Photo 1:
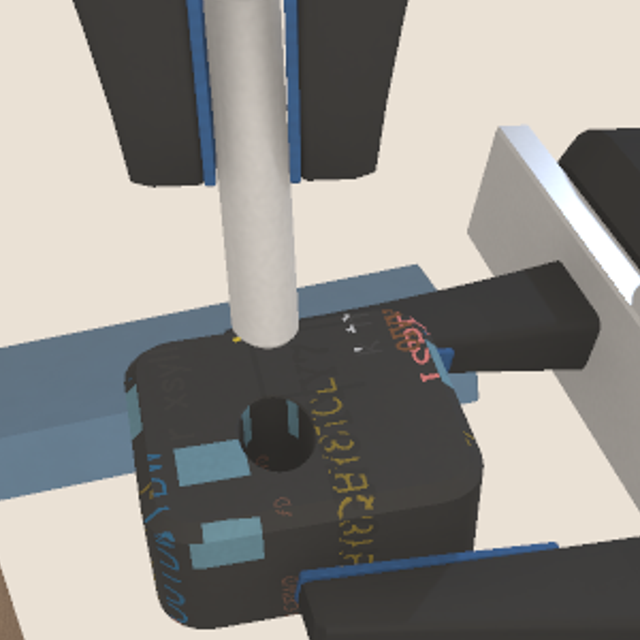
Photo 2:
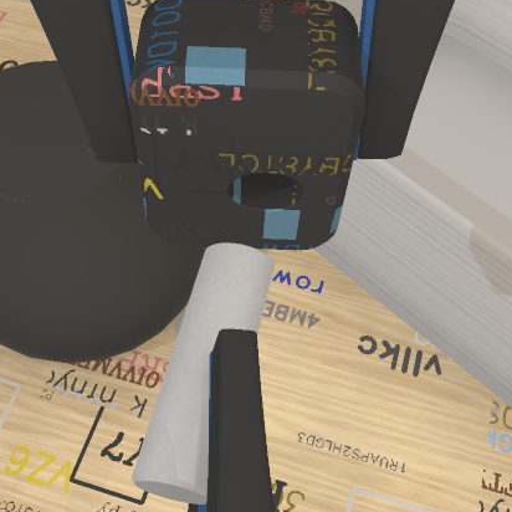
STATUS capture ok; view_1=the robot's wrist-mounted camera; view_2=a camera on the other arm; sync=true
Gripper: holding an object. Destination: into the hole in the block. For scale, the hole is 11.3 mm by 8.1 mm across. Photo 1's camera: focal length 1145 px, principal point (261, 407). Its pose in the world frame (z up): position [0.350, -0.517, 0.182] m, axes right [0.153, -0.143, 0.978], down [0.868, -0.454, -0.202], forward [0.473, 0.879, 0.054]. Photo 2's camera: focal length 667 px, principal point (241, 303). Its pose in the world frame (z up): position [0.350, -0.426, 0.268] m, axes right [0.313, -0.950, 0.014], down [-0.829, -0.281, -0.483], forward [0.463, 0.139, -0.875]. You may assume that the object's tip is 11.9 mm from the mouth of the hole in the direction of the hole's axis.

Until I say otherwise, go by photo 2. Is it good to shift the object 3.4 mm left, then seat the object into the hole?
Not yet. That move goes the wrong way. Tilt the object's tail end 11° right, pivoting on its tip. Move the object 3.4 mm right. Then slide it straight in.

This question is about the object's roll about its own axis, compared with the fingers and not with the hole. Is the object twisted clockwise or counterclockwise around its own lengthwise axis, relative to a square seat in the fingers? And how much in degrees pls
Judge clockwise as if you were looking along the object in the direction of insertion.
Counterclockwise, 10°

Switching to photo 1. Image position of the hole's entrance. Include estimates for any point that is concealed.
(275, 431)

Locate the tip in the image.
(265, 326)

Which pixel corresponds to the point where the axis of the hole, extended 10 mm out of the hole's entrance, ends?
(271, 362)

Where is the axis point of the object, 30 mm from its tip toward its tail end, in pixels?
(242, 26)

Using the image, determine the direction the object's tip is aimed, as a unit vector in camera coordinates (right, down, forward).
[0.07, 0.83, 0.55]

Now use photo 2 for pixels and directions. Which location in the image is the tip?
(240, 256)

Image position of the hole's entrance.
(265, 192)

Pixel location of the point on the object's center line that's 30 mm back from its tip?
(182, 460)

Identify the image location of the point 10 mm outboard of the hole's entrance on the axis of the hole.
(265, 247)

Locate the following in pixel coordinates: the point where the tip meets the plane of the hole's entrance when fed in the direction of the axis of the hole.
(242, 191)

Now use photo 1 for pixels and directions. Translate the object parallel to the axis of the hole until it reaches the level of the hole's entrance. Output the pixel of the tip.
(270, 409)

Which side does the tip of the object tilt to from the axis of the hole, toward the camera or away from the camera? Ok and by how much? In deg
Toward, 11°

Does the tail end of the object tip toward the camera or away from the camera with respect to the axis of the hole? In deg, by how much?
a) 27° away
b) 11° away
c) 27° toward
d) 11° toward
b
